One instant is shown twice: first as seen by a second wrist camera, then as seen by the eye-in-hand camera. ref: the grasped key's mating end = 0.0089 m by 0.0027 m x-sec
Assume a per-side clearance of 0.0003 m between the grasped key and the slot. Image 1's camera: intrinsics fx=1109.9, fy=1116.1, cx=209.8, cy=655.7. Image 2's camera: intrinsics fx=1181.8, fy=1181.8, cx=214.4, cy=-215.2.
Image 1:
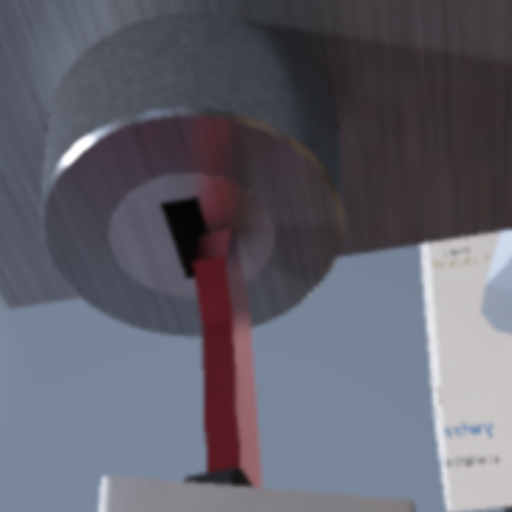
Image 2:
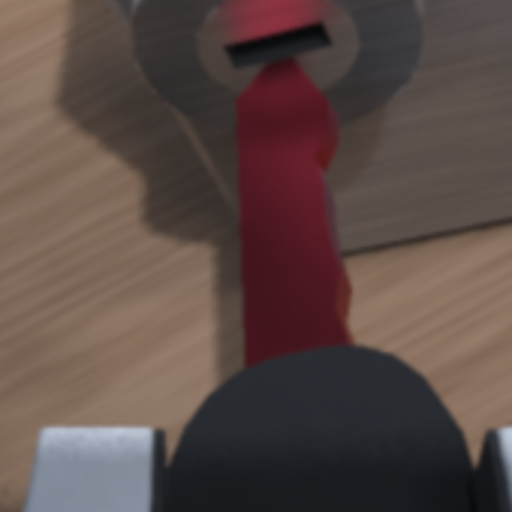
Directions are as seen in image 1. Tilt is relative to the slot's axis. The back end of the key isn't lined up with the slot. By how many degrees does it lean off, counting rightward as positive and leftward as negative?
+3°
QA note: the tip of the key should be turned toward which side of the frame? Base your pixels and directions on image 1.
Right
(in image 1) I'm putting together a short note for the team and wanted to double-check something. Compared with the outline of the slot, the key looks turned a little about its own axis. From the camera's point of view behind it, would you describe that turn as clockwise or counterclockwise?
Counterclockwise
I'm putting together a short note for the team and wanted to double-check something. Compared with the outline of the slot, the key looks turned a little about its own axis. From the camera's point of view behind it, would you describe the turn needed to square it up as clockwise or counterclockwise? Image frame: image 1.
Clockwise
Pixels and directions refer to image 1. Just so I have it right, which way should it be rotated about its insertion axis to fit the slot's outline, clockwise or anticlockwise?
Clockwise
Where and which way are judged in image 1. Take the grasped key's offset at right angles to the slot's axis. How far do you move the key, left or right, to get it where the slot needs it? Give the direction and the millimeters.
2.5 mm left
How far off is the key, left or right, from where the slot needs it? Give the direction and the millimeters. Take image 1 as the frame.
2.5 mm right
